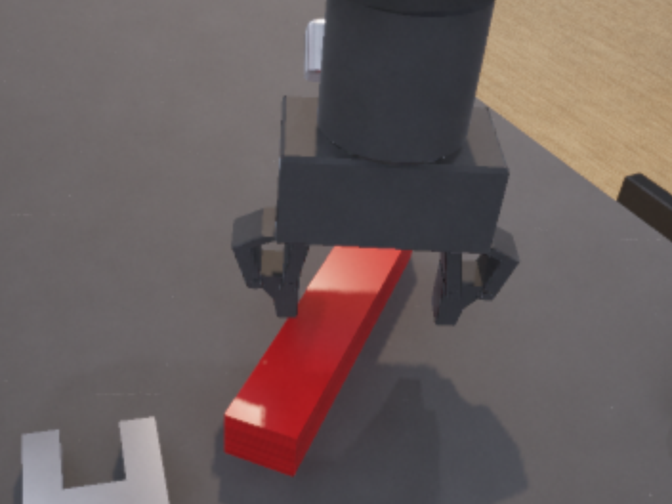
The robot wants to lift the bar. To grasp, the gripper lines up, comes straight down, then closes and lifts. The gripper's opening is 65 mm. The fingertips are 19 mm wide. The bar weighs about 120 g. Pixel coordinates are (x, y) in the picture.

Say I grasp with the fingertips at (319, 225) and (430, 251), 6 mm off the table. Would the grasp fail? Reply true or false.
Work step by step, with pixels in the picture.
Way in: clear.
The fingers overlap it by 18 mm from their tips.
Width at the pads: 32 mm
Once gripped, the pads press on it head-on.
Weight: about 120 g
Center of mass: (332, 323), 85 mm horizontally from the middle of where it's gripped
The pads can hold that.
Answer: false
